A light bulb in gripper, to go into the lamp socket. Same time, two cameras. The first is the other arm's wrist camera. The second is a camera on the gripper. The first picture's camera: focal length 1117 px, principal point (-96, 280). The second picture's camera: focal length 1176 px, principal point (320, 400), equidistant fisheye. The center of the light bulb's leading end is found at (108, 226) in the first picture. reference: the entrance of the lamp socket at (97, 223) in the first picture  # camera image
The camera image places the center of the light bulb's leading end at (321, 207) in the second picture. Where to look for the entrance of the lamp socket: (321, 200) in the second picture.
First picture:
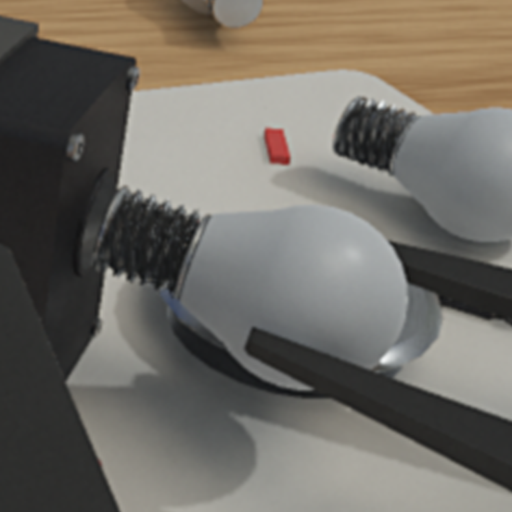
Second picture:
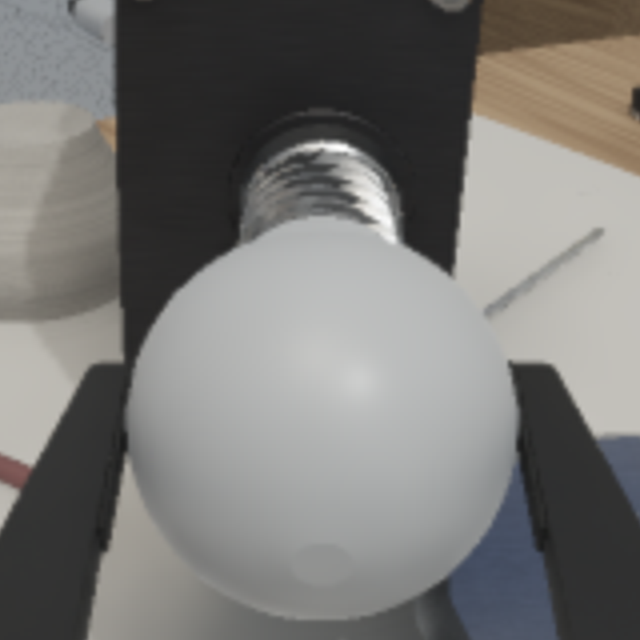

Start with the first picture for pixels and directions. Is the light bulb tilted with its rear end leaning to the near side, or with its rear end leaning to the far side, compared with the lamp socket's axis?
far side
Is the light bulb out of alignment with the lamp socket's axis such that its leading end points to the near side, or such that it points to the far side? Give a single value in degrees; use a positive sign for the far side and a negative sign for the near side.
-3
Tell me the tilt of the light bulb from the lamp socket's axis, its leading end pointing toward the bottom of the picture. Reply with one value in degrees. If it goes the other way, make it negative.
-5
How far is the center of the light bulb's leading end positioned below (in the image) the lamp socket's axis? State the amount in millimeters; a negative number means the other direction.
0.0
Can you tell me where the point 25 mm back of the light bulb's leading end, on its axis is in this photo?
(193, 257)
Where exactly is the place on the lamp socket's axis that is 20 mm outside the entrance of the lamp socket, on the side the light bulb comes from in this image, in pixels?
(167, 241)
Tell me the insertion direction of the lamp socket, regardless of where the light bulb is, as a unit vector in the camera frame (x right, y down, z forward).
[-0.89, -0.27, 0.36]
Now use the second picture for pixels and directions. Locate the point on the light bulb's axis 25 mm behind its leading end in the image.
(321, 289)
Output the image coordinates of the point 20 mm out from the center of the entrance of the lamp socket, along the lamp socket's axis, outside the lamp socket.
(322, 251)
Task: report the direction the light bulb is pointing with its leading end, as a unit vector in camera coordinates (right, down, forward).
[0.00, -0.62, 0.78]
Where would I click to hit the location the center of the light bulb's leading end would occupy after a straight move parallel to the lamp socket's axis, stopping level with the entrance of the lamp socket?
(321, 200)
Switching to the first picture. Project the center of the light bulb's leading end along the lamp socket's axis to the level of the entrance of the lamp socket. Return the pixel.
(97, 223)
